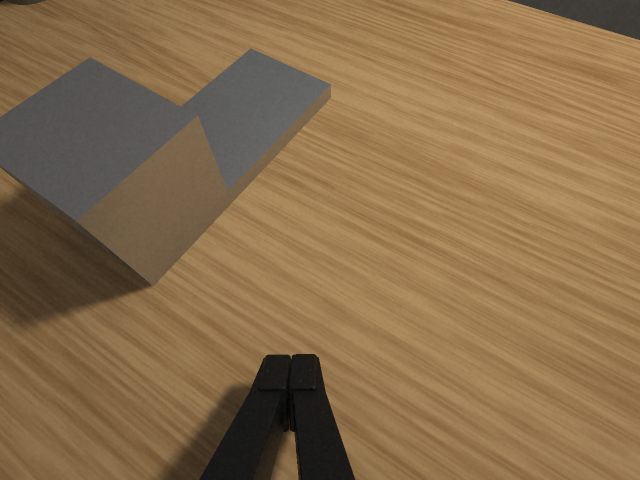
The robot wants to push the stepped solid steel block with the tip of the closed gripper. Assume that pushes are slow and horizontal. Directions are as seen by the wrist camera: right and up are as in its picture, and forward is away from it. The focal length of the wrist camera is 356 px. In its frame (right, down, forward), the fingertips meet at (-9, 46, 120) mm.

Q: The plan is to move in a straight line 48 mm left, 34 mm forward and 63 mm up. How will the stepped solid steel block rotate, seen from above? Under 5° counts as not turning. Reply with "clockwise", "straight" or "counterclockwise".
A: straight
